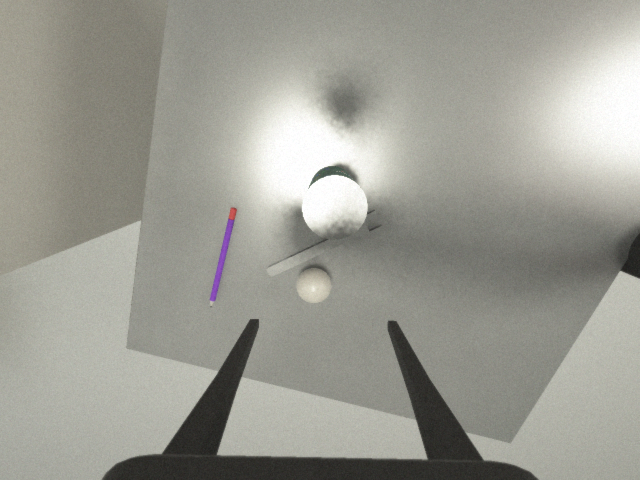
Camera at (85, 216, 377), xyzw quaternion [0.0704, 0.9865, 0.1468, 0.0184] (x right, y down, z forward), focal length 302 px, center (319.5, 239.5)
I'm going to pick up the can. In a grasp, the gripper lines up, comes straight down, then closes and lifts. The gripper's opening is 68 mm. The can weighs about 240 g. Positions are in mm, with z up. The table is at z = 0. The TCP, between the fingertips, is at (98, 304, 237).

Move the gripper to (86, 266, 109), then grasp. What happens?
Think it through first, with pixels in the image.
Open fingertips: (293, 205) and (369, 206)
Their height above the table: 109 mm
Way in: clear.
The fingers overlap it by 25 mm from their tips.
Width at the pads: 52 mm
Once gripped, the pads press on it head-on.
Weight: about 240 g
Center of mass: (332, 196), 3 mm horizontally from the middle of where it's gripped
The pads can hold that.
Answer: It's held firmly, and lifts cleanly.
